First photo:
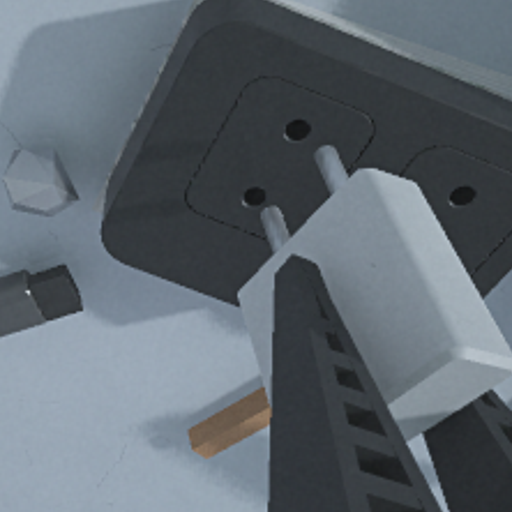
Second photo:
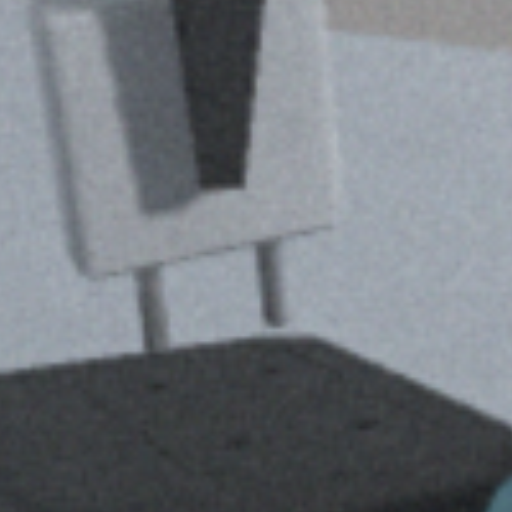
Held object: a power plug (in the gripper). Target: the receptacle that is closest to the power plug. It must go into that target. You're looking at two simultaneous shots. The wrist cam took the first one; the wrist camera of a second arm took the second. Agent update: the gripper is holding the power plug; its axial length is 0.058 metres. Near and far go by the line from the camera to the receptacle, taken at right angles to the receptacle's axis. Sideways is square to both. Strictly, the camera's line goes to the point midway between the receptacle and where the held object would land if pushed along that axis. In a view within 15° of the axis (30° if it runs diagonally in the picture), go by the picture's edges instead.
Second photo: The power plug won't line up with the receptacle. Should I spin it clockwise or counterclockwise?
Spin it 4.7° counterclockwise.
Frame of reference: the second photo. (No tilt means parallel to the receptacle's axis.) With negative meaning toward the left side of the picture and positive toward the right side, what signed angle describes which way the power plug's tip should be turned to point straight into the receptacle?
-2.8°
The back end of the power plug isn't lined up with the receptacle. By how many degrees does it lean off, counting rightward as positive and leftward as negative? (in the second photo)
-2.8°
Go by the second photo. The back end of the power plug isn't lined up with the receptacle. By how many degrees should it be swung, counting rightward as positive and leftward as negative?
+2.8°
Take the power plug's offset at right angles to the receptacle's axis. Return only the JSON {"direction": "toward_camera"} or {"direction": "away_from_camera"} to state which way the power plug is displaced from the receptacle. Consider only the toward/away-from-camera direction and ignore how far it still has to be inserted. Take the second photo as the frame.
{"direction": "toward_camera"}
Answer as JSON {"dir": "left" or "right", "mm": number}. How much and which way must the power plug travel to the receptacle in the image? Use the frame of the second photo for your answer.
{"dir": "left", "mm": 2}
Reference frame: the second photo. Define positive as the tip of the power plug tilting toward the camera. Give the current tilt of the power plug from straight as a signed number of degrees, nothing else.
-16.3
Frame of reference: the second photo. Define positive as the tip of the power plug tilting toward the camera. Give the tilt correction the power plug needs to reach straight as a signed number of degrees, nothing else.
16.3
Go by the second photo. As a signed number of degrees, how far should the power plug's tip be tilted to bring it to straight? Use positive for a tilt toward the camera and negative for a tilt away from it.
+16.3°
